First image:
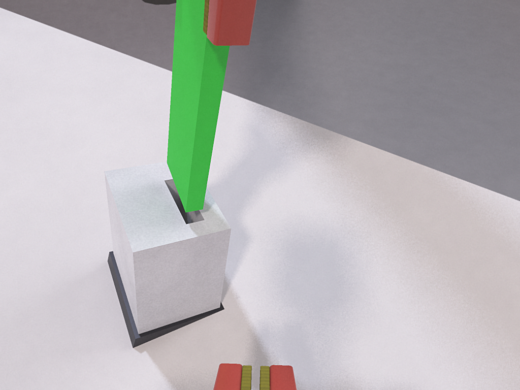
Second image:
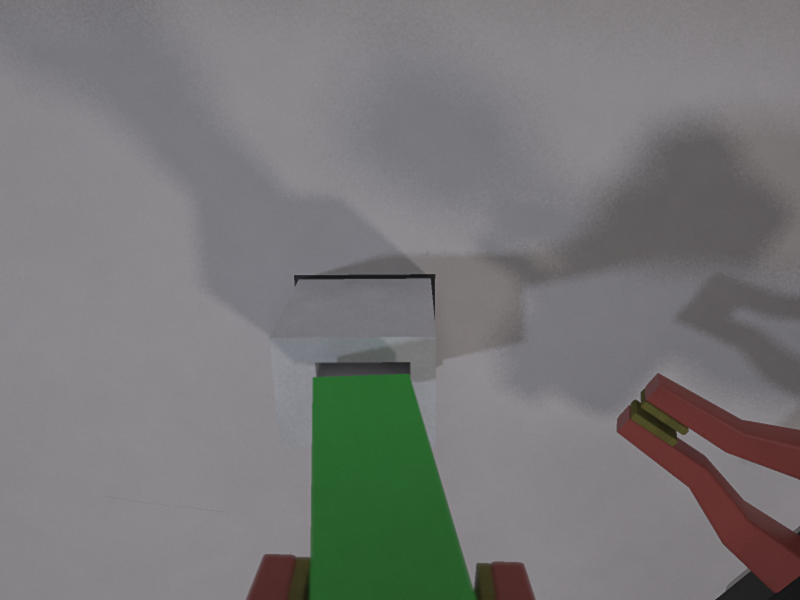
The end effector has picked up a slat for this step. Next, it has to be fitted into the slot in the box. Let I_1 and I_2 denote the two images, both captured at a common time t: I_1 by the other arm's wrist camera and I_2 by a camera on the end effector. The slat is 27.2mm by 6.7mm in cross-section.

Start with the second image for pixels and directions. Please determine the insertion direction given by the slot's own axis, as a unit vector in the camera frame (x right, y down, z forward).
[0.02, -0.37, 0.93]

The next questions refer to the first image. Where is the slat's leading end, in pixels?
(184, 185)

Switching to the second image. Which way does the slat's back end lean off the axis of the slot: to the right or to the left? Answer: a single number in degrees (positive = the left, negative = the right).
-8.0

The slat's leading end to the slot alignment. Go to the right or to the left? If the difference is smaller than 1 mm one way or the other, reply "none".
none

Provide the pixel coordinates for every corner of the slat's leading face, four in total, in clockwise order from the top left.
(312, 376), (409, 373), (408, 394), (313, 397)

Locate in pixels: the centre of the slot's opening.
(363, 373)

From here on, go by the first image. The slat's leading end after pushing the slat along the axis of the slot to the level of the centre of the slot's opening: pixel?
(183, 199)

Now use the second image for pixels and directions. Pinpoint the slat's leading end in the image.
(361, 385)

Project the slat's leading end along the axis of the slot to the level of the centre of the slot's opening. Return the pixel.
(363, 373)

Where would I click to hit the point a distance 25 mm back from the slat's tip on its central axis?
(368, 435)

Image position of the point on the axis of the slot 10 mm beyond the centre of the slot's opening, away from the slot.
(360, 390)

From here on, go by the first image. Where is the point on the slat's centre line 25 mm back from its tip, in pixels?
(189, 136)

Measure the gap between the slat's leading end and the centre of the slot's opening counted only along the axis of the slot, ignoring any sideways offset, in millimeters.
7.2 mm

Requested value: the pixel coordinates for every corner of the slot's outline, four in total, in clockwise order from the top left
(164, 180), (181, 177), (204, 220), (186, 224)

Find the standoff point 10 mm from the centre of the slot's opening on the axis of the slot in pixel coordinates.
(184, 180)

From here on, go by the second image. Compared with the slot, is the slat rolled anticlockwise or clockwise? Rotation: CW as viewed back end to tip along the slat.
Clockwise

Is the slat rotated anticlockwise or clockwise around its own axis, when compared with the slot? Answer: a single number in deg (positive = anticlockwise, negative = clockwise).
-2.4

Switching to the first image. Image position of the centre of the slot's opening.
(183, 199)

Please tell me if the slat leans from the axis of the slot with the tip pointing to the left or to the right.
Left

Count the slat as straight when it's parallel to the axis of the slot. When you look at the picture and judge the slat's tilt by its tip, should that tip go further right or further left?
The tip should go further right.

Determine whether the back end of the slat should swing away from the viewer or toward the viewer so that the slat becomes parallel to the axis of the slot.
Away

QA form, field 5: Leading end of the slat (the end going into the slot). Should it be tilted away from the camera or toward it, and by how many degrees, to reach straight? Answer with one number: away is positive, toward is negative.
-7.6°
